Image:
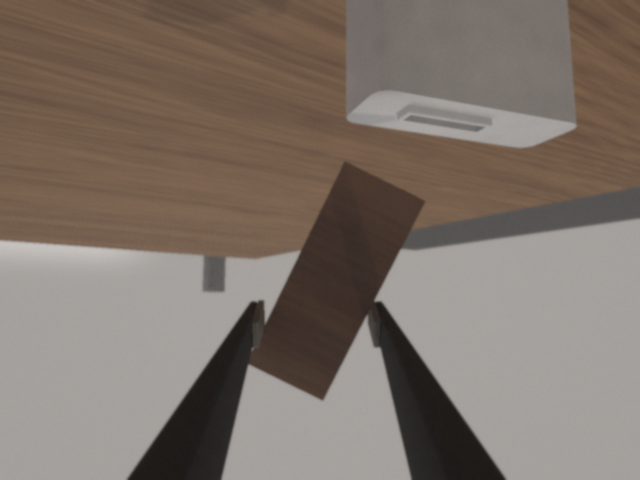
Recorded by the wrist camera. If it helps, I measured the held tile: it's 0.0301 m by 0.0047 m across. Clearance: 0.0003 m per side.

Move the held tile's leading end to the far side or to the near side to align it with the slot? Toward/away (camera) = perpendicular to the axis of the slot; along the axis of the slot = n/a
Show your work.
Tip at (384, 181), slot at (445, 123)
Gap along the axis ≈ 21.3 mm
Pushed straight in, it lands at (383, 121)
Its miss has a component of 6.8 px to the near side
Scale that way ≈ 1.06 px/mm
Offset = 6.8 / 1.06 = 6.4 mm
Answer: Far side
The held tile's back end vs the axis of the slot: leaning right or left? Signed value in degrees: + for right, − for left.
-28
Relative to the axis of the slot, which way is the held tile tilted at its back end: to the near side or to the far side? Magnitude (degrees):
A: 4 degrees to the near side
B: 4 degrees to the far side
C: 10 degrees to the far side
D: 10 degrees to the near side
C
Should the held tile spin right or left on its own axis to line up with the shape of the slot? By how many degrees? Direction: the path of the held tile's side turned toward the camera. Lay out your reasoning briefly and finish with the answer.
Across its tip, its midline runs from (344, 161) to (424, 200)
Matched to the slot, that would run from (347, 161) to (419, 199)
So it's rolled about 20° left
Answer: 20 degrees right
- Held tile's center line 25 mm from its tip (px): (351, 247)
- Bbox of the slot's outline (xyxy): [402, 114, 486, 132]
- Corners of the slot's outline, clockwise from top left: (402, 120), (410, 114), (486, 127), (476, 132)
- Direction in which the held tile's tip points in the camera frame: [0.44, -0.89, -0.11]
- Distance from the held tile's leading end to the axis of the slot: 21.8 mm
